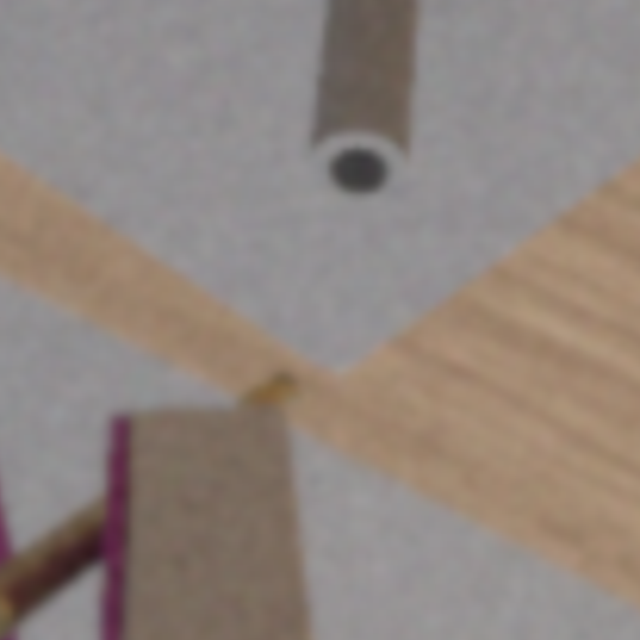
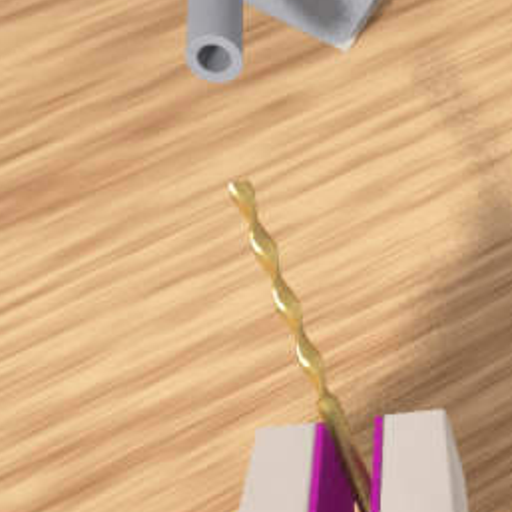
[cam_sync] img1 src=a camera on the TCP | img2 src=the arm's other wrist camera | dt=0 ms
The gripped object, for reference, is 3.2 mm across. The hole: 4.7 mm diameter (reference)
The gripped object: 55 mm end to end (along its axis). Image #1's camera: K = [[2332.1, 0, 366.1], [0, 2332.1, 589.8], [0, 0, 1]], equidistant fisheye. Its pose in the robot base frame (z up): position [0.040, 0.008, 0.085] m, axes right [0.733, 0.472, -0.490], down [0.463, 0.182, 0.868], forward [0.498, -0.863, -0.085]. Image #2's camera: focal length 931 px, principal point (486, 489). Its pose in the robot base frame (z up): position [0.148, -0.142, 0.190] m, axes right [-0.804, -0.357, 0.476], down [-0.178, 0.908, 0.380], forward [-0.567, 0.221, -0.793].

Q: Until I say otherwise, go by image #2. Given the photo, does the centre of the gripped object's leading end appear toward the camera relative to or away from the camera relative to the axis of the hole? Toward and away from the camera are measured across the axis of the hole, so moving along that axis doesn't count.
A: toward
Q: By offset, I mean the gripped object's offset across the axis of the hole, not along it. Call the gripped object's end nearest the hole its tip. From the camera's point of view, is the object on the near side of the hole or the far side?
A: The near side.
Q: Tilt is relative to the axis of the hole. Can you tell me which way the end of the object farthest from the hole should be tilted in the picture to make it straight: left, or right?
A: Left
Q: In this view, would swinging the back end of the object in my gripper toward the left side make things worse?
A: No
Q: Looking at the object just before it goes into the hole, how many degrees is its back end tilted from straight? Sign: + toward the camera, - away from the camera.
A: -27.2°
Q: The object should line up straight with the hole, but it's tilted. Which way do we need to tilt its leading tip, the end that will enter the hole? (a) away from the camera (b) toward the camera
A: a
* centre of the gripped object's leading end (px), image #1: (291, 388)
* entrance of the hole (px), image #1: (358, 171)
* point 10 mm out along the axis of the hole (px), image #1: (351, 256)
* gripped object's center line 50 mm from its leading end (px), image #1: (22, 585)
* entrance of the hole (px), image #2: (214, 59)
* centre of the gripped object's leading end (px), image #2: (238, 183)
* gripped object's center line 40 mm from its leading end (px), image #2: (351, 462)
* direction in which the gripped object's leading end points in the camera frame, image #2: [-0.36, -0.93, -0.10]
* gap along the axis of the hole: 25 mm
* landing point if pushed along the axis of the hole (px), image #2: (238, 57)
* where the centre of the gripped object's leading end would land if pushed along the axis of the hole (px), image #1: (315, 166)
